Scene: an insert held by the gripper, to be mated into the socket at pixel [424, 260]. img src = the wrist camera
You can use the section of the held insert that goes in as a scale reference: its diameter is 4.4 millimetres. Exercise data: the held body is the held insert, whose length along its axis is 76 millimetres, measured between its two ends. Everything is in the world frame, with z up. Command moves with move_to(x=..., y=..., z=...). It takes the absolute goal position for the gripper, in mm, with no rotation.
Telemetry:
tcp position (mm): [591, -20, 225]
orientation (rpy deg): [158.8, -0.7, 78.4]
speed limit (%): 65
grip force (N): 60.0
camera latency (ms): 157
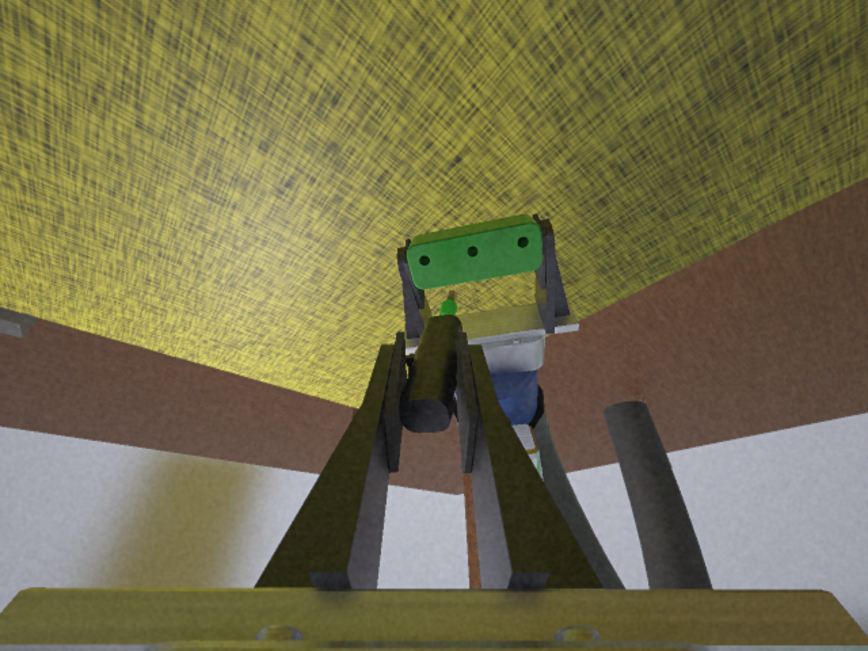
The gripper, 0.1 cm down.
move_to(x=591, y=-20, z=224)
